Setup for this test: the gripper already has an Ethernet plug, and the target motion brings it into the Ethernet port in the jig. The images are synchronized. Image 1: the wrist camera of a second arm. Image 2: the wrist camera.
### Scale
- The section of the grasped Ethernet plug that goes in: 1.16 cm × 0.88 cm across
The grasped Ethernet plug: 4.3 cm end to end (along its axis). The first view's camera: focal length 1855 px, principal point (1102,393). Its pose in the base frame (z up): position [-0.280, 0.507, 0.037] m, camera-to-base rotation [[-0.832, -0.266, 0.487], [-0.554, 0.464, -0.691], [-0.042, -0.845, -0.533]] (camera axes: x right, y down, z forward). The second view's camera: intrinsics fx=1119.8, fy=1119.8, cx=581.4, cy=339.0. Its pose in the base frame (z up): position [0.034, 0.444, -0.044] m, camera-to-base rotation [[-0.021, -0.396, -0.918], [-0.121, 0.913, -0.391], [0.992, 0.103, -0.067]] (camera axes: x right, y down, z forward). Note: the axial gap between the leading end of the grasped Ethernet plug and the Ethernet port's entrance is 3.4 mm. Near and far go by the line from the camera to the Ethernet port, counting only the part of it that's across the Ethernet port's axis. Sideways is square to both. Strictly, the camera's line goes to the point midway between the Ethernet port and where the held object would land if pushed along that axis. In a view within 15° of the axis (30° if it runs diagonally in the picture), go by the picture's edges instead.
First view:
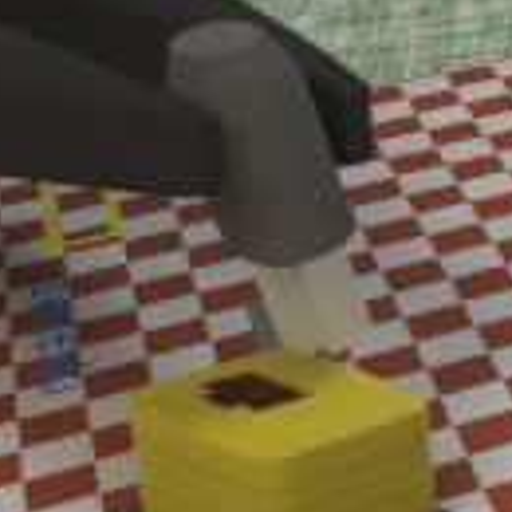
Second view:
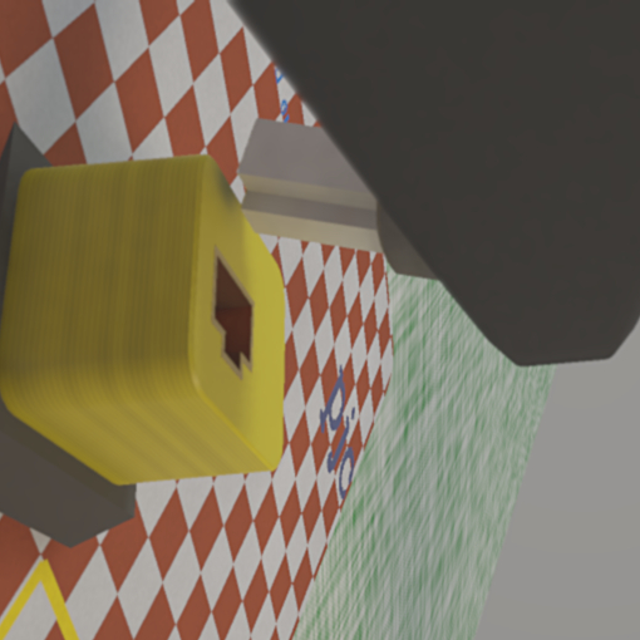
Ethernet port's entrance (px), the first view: (254,390)
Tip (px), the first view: (328,332)
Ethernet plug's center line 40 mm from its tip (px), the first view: (225,63)
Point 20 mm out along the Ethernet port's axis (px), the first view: (238,244)
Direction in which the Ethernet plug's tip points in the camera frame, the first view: [0.08, 0.81, 0.58]
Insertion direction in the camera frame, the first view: [-0.07, 0.92, 0.38]
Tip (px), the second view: (261,175)
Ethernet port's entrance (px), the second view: (233,311)
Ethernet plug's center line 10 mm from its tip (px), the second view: (353,189)
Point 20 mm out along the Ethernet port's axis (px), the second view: (428,294)
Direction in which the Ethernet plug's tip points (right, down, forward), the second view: [-0.98, -0.16, 0.09]
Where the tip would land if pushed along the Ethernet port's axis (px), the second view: (228,178)
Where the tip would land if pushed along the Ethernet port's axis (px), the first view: (330,356)
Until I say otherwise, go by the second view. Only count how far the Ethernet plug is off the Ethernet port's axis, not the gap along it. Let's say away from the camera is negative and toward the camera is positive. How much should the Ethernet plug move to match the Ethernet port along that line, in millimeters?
+4 mm
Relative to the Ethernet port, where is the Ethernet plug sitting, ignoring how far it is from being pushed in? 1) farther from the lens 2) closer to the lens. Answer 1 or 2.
1
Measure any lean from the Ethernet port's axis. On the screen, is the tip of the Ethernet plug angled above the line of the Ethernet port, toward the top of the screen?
Yes
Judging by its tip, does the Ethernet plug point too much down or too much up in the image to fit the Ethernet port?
up
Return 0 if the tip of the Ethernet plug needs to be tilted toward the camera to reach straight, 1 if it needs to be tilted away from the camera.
0
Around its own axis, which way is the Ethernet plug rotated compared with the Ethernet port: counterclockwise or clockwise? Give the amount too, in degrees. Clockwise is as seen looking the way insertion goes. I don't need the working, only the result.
0 degrees
